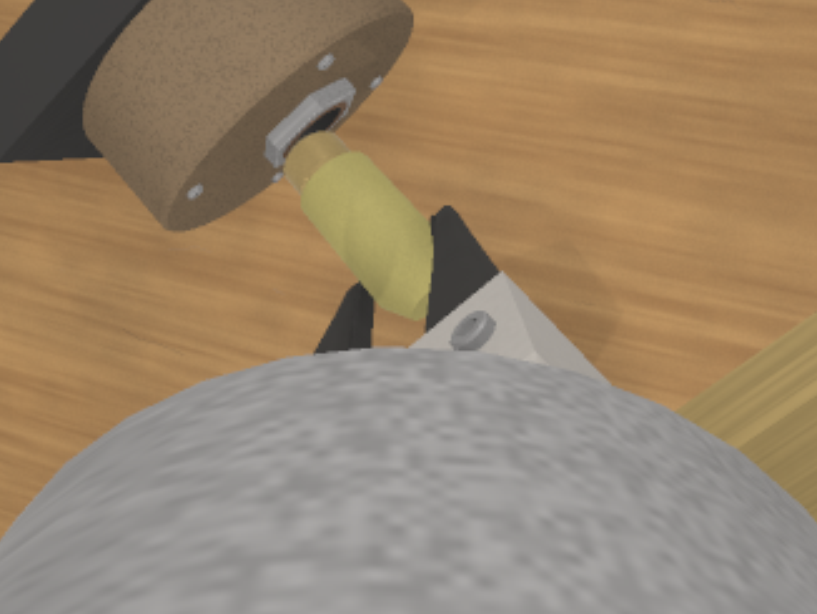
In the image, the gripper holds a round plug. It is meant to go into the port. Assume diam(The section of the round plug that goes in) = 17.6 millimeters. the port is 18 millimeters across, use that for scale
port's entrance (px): (315, 130)
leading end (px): (306, 151)
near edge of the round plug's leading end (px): (297, 141)
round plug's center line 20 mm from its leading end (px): (349, 200)
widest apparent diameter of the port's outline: 66 px
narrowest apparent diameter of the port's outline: 13 px
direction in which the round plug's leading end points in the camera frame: [-0.58, -0.65, 0.49]
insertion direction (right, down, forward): [-0.66, -0.75, 0.09]
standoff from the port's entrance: 2.7 mm
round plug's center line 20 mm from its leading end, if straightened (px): (355, 207)
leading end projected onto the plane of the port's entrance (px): (300, 143)
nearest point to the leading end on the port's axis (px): (322, 137)
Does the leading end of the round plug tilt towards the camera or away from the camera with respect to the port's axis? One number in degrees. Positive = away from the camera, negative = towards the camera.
24
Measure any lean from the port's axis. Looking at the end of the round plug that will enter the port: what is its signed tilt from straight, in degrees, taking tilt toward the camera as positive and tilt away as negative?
-24°
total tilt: 24°
